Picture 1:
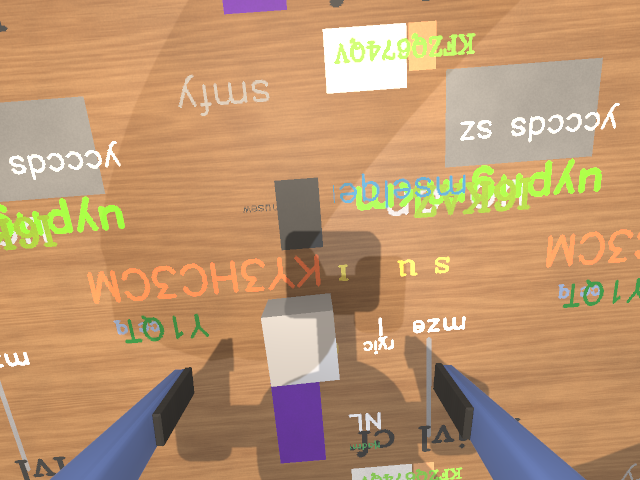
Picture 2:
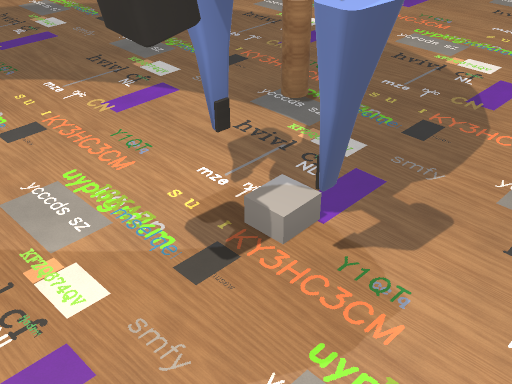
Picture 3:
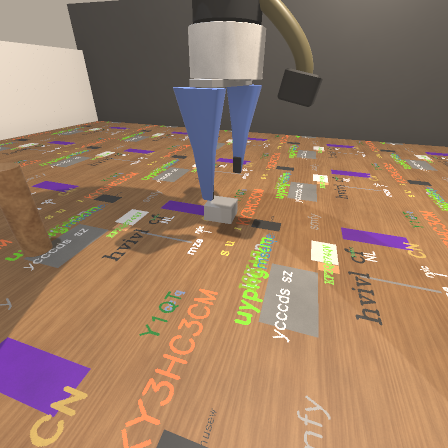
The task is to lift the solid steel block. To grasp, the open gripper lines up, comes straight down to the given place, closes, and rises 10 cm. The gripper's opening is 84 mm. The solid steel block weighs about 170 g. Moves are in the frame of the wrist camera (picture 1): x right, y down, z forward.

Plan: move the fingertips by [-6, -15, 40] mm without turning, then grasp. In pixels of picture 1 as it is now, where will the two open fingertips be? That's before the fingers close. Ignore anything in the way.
[219, 307] and [388, 305]

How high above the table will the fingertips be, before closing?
4 mm

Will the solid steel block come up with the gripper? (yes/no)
yes

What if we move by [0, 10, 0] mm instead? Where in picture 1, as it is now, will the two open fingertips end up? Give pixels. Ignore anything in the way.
[193, 407] and [433, 403]

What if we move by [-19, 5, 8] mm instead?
[153, 380] and [375, 377]
